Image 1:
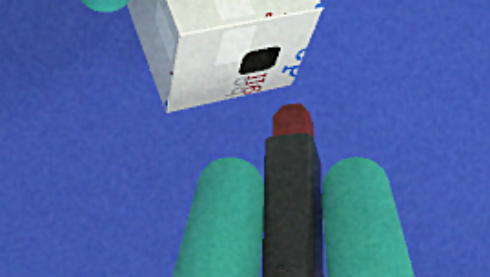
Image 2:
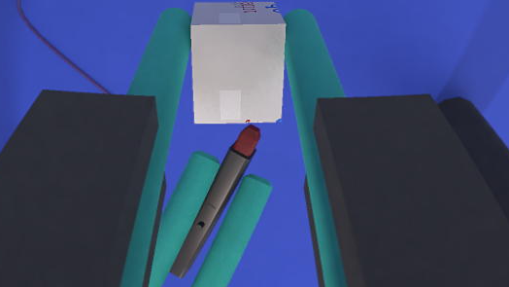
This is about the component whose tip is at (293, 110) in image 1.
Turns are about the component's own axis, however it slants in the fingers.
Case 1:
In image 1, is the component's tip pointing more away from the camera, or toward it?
Away
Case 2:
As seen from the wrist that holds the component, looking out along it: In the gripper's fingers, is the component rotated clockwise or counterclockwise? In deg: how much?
Counterclockwise, 11 degrees
